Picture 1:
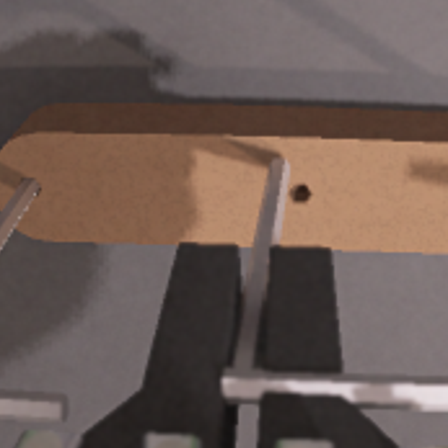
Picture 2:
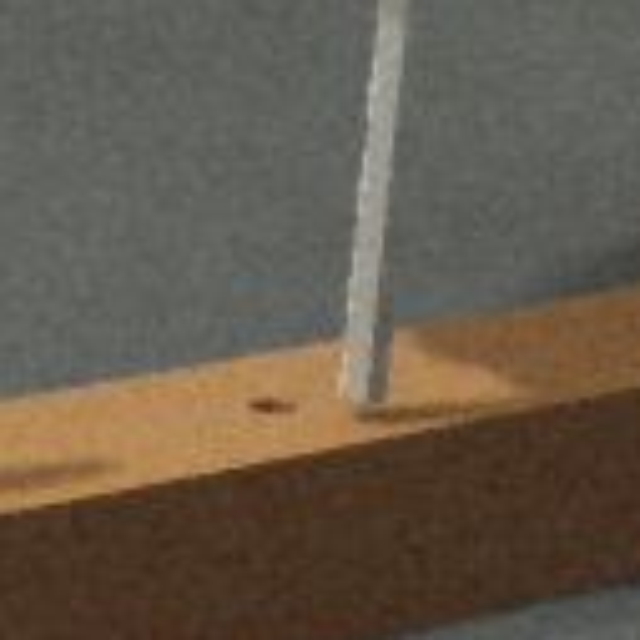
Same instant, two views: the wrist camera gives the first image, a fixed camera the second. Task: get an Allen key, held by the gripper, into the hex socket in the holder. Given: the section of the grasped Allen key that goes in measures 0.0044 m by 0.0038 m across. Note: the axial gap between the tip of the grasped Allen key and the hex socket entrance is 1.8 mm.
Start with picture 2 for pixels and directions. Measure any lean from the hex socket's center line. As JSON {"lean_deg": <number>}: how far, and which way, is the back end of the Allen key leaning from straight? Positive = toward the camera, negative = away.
{"lean_deg": 2}
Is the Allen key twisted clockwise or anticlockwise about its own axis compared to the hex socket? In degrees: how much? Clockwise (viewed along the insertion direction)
Unclear from this view: somewhere between 21° clockwise and 10° anticlockwise. A closer look or another angle would help.
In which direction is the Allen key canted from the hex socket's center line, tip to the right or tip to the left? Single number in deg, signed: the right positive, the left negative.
-2
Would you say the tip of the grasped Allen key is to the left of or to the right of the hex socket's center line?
right
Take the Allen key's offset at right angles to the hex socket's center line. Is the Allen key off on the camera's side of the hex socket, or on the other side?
the camera's side
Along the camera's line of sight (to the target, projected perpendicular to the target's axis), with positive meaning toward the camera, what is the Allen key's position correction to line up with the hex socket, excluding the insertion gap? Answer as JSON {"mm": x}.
{"mm": -3.1}
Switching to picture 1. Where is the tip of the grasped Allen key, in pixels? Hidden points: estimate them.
(279, 166)
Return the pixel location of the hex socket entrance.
(299, 194)
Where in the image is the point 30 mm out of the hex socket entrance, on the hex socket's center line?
(294, 268)
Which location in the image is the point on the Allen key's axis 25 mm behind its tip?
(270, 217)
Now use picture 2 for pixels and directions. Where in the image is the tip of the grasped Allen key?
(362, 398)
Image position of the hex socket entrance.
(275, 404)
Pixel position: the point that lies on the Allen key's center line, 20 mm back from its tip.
(384, 182)
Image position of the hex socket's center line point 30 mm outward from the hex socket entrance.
(294, 77)
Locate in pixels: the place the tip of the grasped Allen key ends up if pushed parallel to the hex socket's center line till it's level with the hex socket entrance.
(361, 418)
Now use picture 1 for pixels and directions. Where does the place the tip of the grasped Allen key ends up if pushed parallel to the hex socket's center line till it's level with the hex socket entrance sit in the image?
(280, 162)
